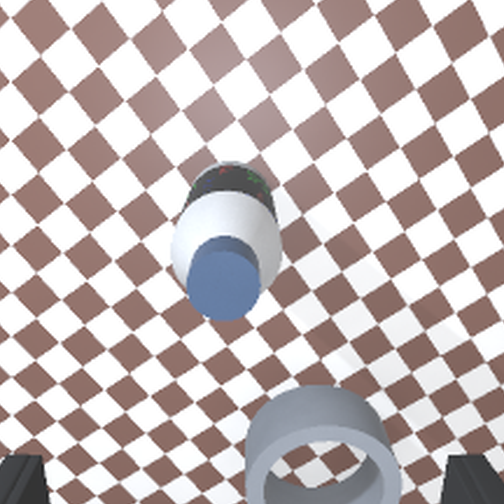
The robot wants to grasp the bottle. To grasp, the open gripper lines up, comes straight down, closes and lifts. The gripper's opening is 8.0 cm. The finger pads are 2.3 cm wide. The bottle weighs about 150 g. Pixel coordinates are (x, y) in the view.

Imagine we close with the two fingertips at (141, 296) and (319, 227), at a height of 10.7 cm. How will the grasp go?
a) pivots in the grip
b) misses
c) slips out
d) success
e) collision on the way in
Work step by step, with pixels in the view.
Way in: clear.
The fingers overlap it by 2.8 cm from their tips.
Width at the pads: 3.3 cm
Once gripped, the pads press on it about 30° from head-on.
Weight: about 150 g
Center of mass: (228, 230), 0.0 cm horizontally from the middle of where it's gripped
The pads can hold that.
Answer: d
